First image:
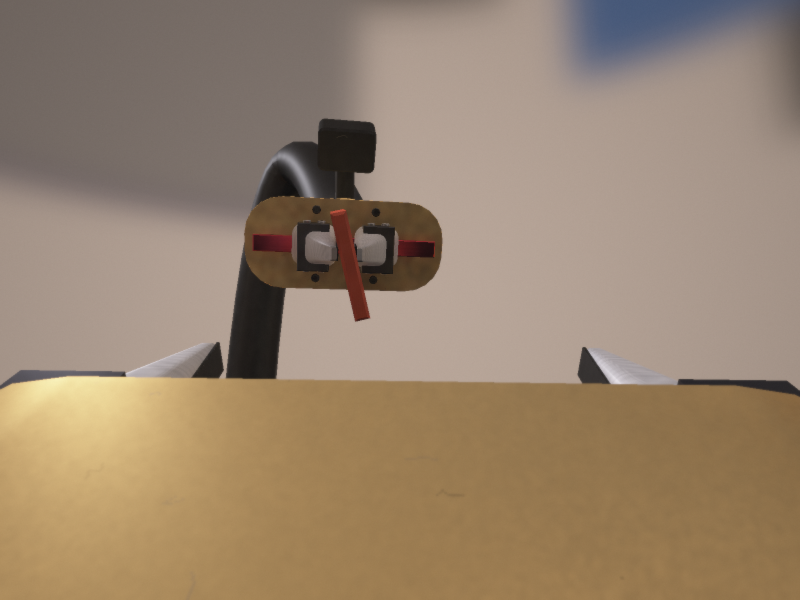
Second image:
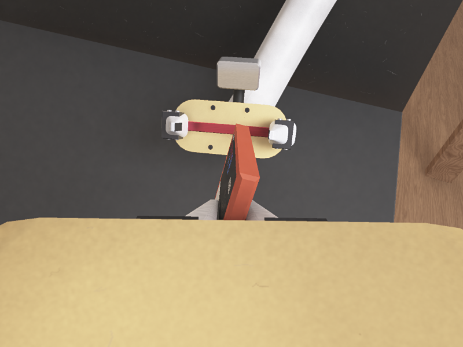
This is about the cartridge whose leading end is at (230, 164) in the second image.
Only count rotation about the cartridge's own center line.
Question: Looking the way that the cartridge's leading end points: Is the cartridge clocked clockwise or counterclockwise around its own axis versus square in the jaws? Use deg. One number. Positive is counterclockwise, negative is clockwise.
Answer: -15

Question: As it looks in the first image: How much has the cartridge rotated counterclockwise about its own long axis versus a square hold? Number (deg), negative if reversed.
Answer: +15

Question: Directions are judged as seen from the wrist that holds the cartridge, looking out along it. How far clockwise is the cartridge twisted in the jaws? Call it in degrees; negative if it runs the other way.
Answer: +15
